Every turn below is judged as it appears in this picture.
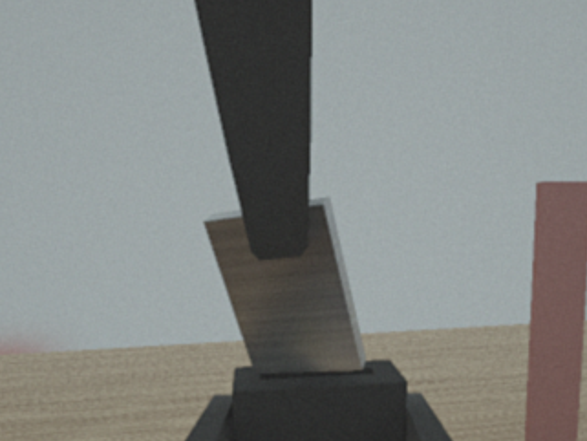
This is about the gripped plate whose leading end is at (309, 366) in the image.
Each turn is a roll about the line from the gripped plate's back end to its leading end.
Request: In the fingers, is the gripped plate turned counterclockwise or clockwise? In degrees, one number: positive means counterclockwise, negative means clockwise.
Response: -26
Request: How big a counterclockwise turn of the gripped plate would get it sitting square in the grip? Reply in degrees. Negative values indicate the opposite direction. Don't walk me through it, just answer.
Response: 26
